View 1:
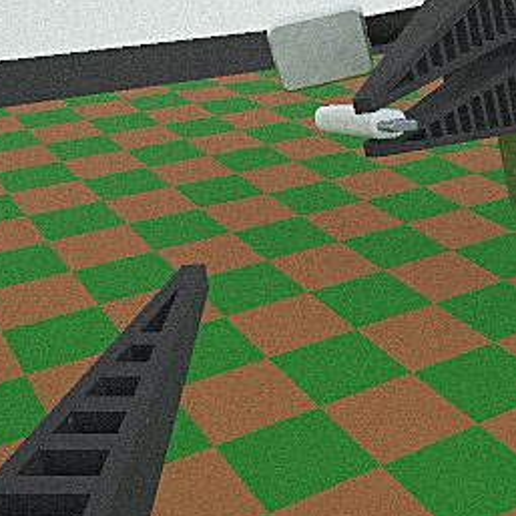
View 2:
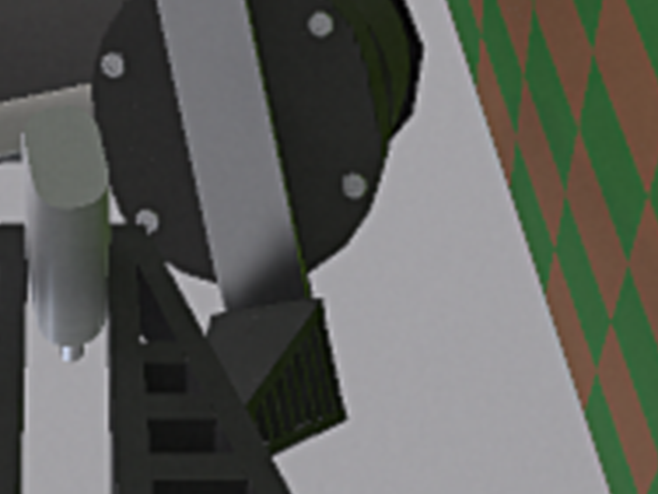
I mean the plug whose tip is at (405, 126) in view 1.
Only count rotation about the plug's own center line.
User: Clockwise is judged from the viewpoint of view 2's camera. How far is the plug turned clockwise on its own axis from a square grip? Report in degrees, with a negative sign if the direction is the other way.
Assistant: -11
